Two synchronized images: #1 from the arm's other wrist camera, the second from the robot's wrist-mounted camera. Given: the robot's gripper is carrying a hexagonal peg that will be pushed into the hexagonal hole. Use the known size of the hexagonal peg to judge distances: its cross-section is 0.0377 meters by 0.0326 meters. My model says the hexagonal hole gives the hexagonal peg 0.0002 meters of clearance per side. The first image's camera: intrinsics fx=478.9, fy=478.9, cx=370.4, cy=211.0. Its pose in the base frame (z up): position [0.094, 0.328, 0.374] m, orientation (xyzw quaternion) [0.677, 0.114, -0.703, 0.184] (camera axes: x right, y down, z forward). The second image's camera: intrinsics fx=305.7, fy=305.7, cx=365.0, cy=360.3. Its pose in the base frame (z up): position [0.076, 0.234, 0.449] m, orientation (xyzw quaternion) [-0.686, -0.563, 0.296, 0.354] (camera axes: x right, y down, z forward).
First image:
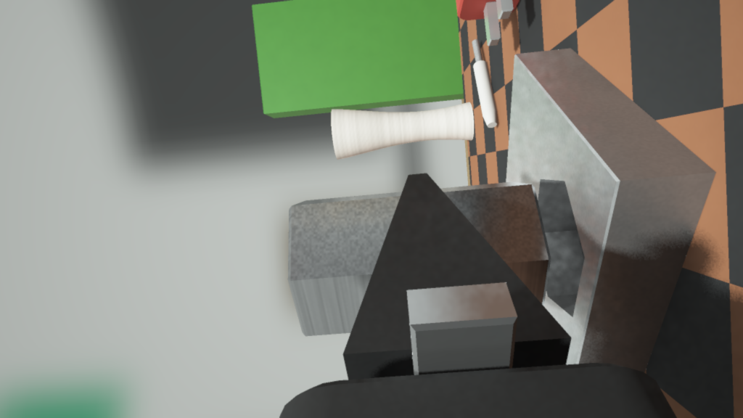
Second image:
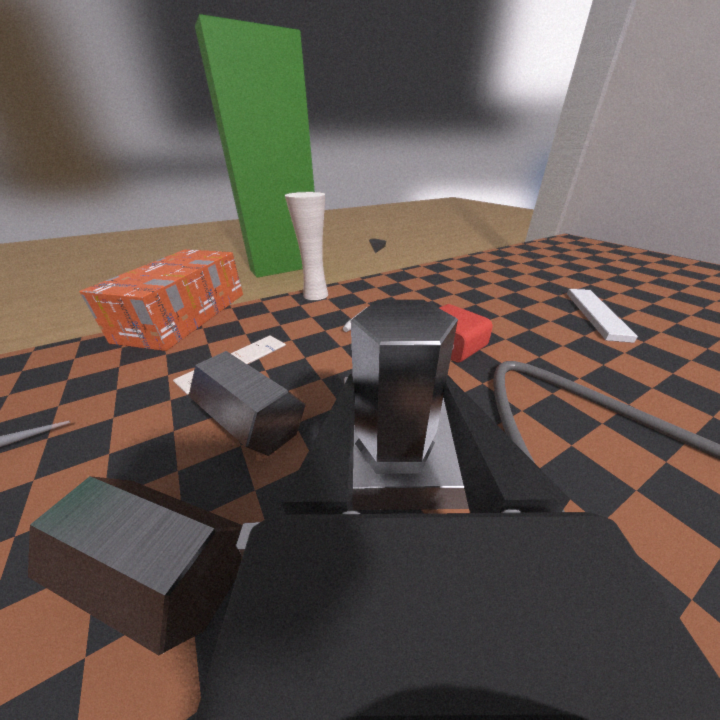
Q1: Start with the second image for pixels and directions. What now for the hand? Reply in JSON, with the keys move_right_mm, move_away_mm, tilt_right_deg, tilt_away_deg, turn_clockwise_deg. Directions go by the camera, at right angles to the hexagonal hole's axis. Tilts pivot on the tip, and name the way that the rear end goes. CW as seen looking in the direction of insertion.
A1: {"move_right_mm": -0.1, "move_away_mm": -0.1, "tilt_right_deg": 0, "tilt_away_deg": 0, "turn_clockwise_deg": 0}
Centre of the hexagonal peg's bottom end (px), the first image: [528, 245]
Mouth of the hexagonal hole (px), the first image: [555, 243]
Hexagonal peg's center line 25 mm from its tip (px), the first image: [431, 253]
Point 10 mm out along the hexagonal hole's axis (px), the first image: [516, 247]
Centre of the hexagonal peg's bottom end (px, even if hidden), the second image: [395, 433]
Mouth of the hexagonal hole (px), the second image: [394, 443]
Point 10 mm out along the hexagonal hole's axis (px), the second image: [395, 428]
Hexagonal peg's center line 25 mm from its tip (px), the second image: [398, 391]
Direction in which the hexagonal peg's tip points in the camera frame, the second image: [0.01, 0.82, 0.58]
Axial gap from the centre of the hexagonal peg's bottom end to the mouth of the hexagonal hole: 6.9 mm
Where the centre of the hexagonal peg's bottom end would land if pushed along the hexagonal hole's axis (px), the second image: [395, 442]
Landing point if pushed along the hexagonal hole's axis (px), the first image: [555, 243]
